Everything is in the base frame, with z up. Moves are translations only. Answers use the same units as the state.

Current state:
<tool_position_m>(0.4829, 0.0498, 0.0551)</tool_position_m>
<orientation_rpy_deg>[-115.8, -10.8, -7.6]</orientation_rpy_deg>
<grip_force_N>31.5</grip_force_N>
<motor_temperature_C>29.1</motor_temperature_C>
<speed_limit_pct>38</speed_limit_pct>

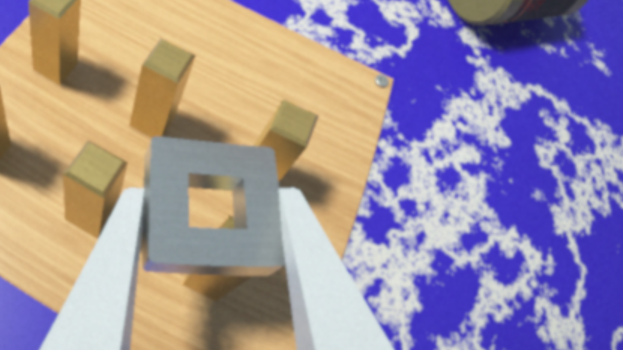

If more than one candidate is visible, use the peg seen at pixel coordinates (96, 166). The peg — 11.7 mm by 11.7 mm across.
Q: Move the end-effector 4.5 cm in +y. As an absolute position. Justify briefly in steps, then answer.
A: Now at (0.4829, 0.0498, 0.0551)
Move by (0.0000, 0.0450, 0.0000)
x: 0.4829 + 0.0000 = 0.4829
y: 0.0498 + 0.0450 = 0.0948
z: 0.0551 + 0.0000 = 0.0551
So: (0.4829, 0.0948, 0.0551)
